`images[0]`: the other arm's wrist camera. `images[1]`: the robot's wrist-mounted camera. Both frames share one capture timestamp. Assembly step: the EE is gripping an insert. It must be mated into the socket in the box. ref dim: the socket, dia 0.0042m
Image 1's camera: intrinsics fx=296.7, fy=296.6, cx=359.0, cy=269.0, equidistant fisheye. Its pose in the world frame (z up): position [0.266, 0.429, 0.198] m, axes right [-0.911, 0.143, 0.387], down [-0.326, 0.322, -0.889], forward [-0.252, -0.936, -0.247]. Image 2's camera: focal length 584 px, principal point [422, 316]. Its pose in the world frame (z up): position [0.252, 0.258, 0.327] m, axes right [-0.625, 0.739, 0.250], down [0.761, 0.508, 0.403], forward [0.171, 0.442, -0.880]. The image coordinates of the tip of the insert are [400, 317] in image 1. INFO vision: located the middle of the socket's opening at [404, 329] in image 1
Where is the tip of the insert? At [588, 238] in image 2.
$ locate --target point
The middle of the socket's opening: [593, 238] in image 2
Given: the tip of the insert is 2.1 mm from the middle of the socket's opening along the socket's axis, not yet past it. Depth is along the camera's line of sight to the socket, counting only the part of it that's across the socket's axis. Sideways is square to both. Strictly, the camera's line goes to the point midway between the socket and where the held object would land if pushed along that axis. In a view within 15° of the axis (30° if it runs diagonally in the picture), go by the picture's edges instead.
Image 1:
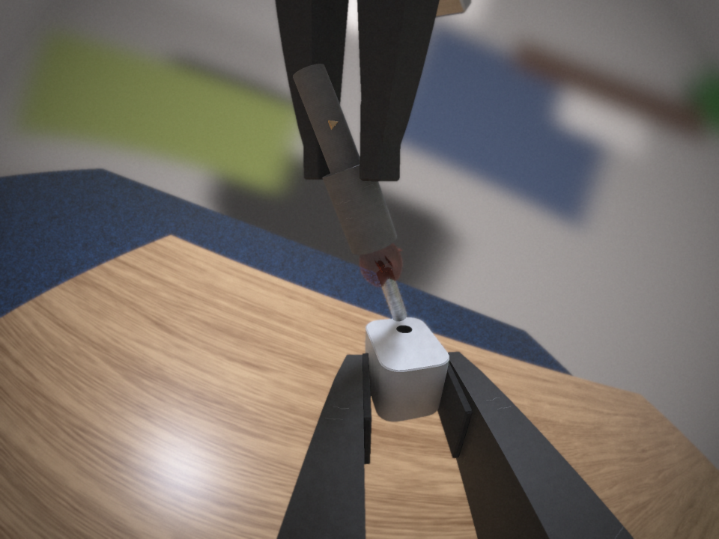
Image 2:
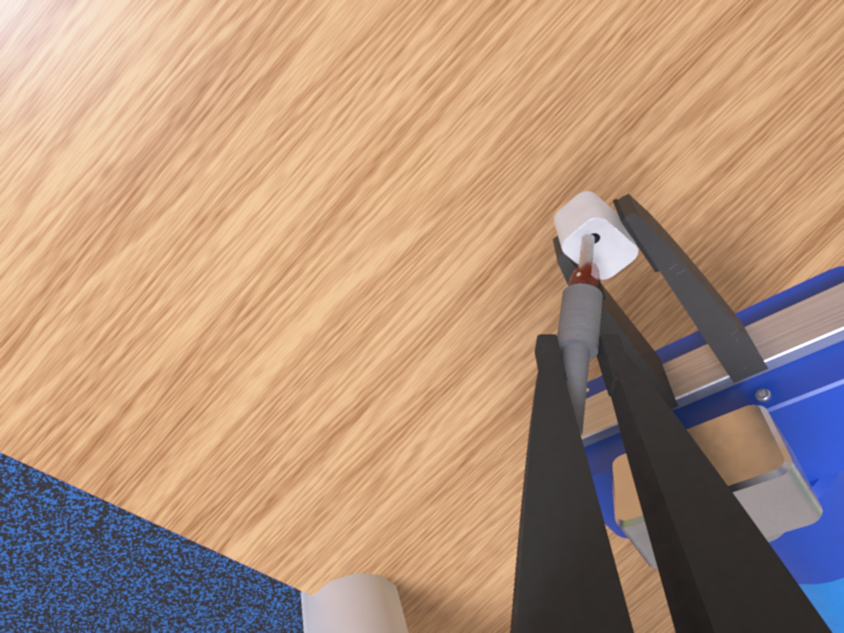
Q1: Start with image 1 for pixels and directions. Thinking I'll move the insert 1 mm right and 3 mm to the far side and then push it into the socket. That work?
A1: Not yet. That move goes the wrong way. Swing the insert's back end 19° right and 8° to the far side, pivoting on its tip. Shift the insert 1 mm right and 3 mm to the near side. Then guide it straight in.
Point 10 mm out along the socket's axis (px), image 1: [407, 293]
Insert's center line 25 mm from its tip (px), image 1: [369, 229]
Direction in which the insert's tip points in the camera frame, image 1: [0.34, 0.86, 0.38]
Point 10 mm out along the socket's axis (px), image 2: [600, 257]
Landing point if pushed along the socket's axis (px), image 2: [586, 234]
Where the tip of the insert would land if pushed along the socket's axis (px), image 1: [399, 323]
